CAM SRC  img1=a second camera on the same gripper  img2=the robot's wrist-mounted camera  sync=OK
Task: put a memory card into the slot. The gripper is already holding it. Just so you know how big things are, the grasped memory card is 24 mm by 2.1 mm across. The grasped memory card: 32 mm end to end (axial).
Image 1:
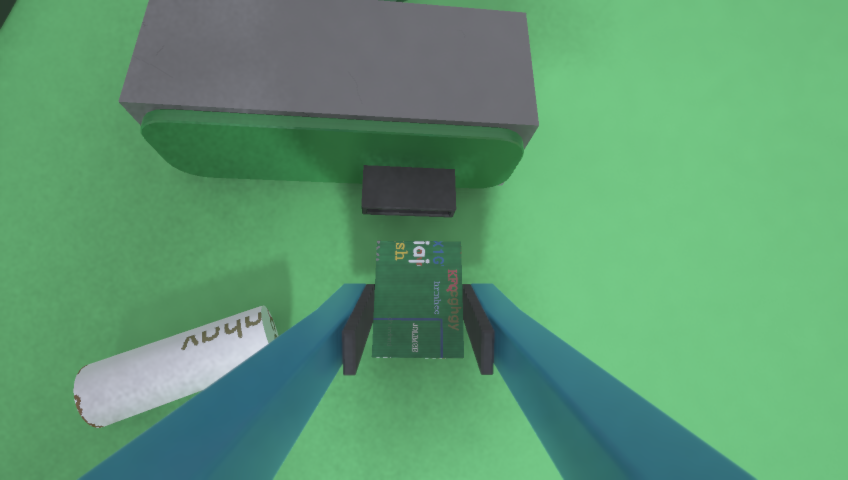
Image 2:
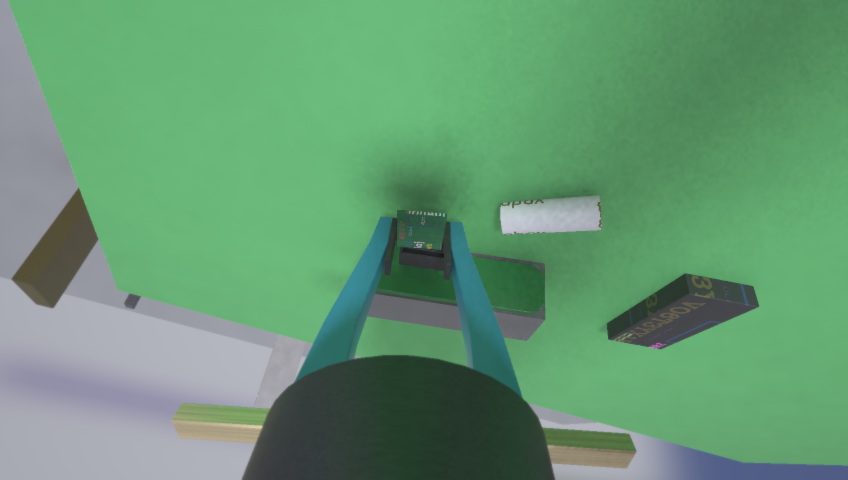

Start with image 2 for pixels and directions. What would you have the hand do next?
Twist the memory card 4.9° clockwise, as seen from its back end. Shift the memory card 3 mm to the right and 2 mm away from the viewer. Then slide it straight in.
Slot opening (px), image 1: [408, 212]
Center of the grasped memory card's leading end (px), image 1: [419, 242]
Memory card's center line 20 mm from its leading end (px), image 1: [418, 311]
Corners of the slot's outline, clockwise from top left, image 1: [367, 209], [449, 212], [448, 215], [367, 213]
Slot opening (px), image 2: [424, 252]
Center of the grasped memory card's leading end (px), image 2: [419, 246]
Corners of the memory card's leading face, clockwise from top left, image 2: [397, 243], [441, 246], [441, 249], [396, 246]
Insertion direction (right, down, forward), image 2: [-0.05, 0.52, 0.85]
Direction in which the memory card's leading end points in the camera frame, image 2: [-0.06, 0.52, 0.85]
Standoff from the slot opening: 10 mm
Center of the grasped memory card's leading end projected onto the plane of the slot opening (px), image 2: [418, 255]
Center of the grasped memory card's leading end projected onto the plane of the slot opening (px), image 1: [419, 209]
